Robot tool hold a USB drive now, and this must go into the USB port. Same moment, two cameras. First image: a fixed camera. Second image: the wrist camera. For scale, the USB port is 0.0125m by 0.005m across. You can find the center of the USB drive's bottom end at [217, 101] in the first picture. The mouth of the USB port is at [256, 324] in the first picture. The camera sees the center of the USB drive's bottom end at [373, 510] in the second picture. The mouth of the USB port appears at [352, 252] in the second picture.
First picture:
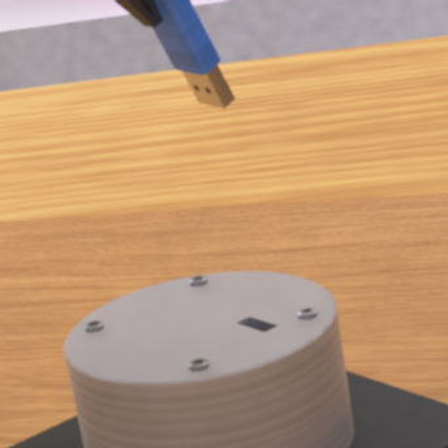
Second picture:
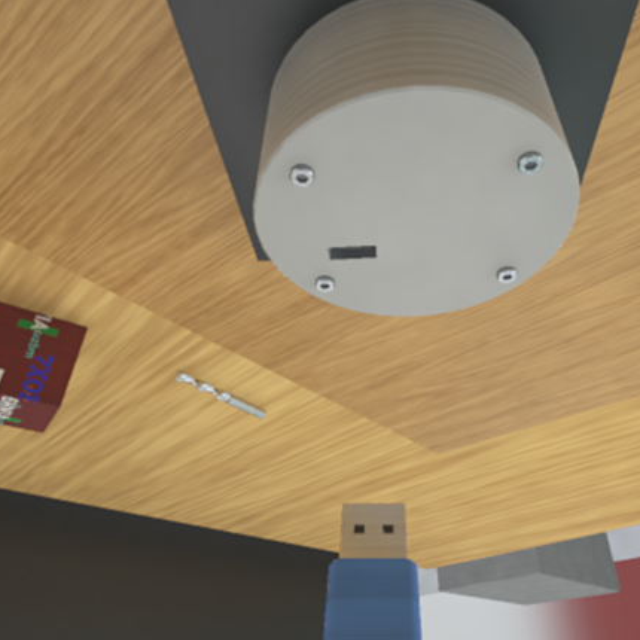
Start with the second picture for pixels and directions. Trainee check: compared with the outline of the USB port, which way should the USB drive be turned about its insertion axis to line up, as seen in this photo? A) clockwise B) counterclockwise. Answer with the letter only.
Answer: B
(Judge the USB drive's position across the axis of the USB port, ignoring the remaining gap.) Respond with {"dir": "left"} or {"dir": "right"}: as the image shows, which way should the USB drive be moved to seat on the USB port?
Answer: {"dir": "left"}
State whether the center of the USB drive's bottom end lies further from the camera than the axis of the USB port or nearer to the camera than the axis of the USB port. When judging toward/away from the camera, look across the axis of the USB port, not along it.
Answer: further
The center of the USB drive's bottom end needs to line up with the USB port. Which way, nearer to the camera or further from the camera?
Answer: nearer
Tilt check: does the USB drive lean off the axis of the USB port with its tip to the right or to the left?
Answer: right
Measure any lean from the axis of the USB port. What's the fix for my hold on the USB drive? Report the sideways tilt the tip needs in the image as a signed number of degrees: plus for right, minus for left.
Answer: -2°
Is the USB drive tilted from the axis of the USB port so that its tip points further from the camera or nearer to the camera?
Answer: further
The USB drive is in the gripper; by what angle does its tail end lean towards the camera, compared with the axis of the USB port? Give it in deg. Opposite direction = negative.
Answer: 21
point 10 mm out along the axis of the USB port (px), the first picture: [251, 291]
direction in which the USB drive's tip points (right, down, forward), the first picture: [0.44, 0.73, 0.53]
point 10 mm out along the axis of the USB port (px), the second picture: [352, 283]
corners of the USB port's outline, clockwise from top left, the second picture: [327, 247], [376, 245], [377, 257], [329, 260]
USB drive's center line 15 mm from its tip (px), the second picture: [373, 586]
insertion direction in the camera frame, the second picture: [-0.02, -0.79, 0.61]
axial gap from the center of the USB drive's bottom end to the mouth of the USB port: 6.37 cm
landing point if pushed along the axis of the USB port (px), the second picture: [369, 257]
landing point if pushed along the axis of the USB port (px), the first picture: [252, 318]
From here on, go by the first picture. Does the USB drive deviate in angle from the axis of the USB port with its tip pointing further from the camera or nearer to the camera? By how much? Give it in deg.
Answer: 13 degrees further
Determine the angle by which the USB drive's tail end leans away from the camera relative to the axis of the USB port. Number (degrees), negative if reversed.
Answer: -13
